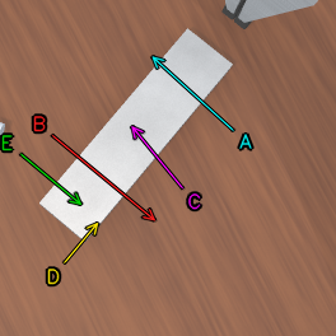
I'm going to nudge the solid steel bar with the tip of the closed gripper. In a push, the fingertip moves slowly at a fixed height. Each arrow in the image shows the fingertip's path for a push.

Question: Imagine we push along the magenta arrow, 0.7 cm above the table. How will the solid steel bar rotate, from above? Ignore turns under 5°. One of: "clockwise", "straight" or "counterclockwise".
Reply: straight
